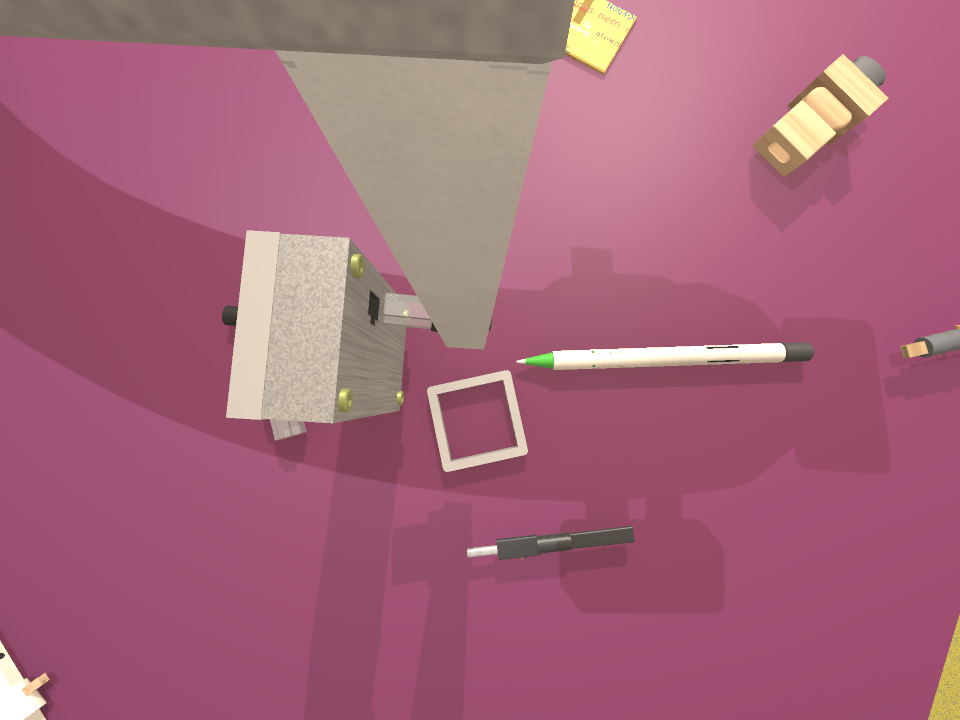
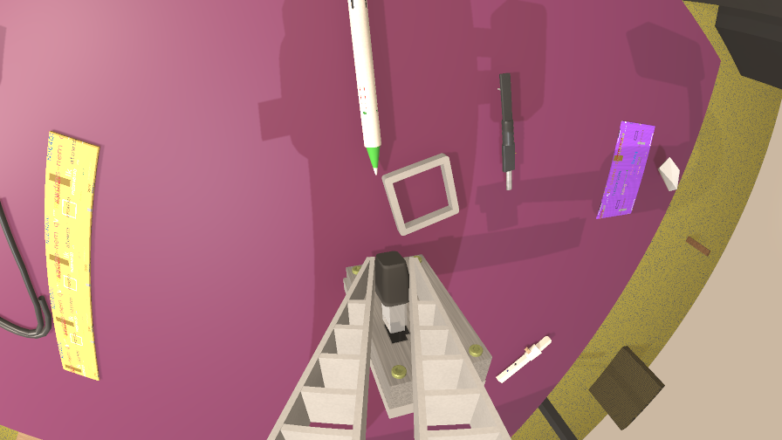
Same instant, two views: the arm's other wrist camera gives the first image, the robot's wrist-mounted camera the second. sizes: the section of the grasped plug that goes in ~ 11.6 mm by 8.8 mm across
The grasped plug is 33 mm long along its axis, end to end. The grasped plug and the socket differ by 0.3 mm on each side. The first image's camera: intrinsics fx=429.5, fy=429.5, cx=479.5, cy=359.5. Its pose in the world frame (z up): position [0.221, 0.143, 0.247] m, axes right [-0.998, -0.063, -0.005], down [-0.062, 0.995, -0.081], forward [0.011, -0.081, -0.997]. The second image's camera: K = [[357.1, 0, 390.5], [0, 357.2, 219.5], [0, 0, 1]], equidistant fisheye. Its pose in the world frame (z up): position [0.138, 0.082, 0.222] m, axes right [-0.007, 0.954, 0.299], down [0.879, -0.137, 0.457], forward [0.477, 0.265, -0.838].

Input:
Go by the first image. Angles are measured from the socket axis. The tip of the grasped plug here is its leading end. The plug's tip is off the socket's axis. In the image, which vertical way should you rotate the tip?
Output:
Down
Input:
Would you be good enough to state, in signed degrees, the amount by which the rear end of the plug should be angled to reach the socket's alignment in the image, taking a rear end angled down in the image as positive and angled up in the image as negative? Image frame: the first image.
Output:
-2.2°
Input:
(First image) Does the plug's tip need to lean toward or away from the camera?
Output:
It needs to lean away from the camera.
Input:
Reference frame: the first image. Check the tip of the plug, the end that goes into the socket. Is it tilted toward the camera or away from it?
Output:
Toward the camera
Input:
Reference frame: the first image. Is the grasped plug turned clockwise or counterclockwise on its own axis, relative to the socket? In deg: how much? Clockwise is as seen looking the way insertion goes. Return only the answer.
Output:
1.2° counterclockwise
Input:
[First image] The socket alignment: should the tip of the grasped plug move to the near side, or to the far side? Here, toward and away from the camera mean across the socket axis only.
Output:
near side
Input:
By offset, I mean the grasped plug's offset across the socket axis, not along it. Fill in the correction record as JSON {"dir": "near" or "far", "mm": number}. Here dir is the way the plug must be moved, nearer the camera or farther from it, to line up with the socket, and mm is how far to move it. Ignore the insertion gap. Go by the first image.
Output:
{"dir": "near", "mm": 2}
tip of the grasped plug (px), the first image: (385, 306)
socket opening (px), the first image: (374, 306)
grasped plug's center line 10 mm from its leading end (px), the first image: (416, 309)
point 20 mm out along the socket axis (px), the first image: (438, 310)
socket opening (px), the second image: (395, 332)
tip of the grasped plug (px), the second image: (393, 325)
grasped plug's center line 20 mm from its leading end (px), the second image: (391, 286)
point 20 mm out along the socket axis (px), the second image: (396, 299)
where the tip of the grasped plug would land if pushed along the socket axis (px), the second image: (393, 329)
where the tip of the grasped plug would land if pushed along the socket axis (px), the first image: (375, 306)
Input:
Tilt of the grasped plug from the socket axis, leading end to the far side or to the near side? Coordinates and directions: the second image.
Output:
near side
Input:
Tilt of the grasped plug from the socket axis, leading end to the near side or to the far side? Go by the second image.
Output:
near side
